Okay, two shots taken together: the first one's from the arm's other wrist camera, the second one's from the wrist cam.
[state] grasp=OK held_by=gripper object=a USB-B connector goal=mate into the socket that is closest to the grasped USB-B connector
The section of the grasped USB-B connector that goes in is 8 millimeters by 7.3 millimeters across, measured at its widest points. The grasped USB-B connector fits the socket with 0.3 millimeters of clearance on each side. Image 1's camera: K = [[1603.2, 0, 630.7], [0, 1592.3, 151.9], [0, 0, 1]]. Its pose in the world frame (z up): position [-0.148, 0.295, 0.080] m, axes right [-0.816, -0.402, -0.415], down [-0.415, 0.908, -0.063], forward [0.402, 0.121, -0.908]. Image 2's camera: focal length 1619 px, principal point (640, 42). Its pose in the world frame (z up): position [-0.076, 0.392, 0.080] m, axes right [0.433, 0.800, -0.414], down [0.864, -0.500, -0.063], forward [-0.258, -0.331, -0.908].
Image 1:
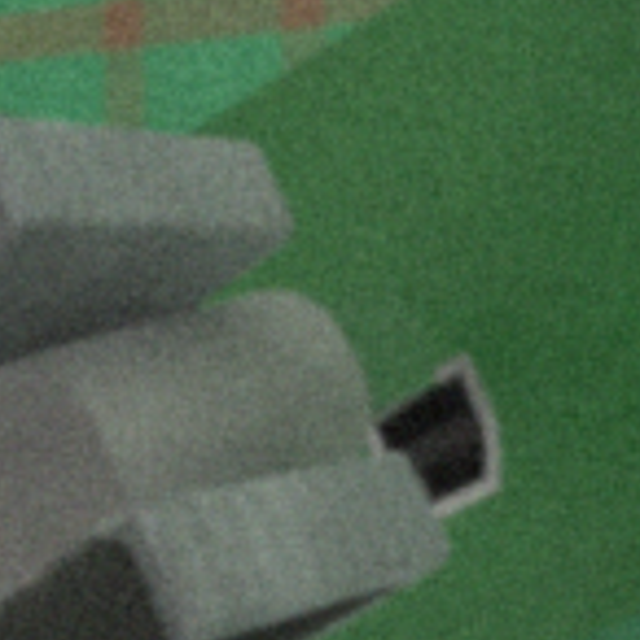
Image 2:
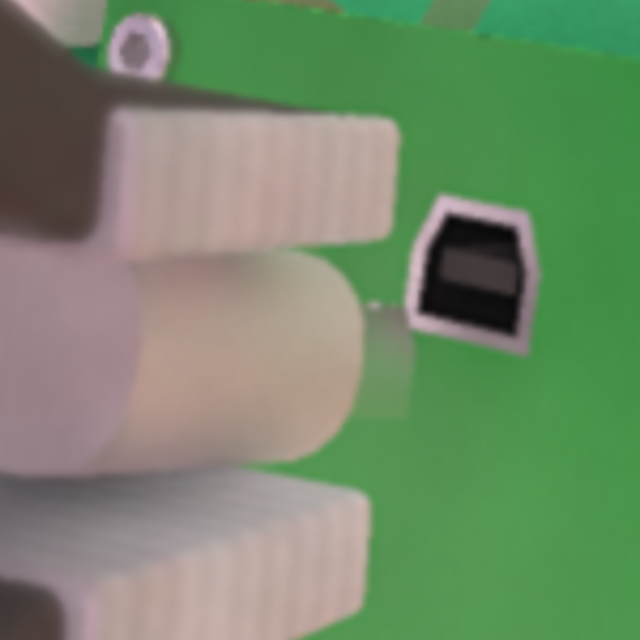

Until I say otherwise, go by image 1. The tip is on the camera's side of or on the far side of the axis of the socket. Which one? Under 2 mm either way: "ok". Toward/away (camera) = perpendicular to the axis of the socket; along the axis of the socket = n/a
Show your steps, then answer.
Image 1: tip at (383, 357), socket at (435, 444)
Image 2: tip at (365, 355), socket at (473, 272)
Let g be the gap along the axis, d the offset away from image 1's camera, and s the offset downward in image 1
s ≈ -6.7 mm
In image 1 it looks 2.5 mm out along the axis: 0.53 g + 0.85 d + 0.04 s = 2.5
In image 2 it looks 8.1 mm out along the axis: 0.51 g - 0.71 d - 0.48 s = 8.1
Solving: g = 7.6 mm, d = -1.5 mm
=> ok
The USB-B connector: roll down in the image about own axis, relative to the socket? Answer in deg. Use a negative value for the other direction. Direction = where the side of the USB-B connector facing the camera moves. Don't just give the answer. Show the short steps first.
Across its tip, its midline runs from (357, 313) to (409, 402)
Matched to the socket, that would run from (360, 311) to (406, 404)
So it's rolled about 5° up in the image
=> -5
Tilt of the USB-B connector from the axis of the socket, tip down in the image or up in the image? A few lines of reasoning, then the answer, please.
Tip at (383, 357)
30 mm back along its center line: (77, 473)
If it were straight, that would be at (69, 387)
The difference has a component of 85.6 px down in the image
At about 18.88 px/mm, that's 85.6 / 18.88 = 4.5 mm
Its rear end leans asin(4.5 / 30) = 9° that way, so its tip points up in the image
=> Up
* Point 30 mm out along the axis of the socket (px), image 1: (159, 498)
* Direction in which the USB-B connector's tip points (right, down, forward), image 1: [0.40, -0.09, 0.91]
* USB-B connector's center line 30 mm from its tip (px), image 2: (83, 346)
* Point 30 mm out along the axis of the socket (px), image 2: (202, 307)
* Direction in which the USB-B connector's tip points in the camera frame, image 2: [0.34, 0.19, 0.92]
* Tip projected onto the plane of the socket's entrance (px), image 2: (423, 344)
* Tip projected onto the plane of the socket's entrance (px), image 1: (440, 352)
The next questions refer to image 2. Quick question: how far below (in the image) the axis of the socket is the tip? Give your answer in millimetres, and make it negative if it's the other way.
+4.6
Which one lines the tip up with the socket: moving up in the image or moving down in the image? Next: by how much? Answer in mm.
Up, 4.6 mm
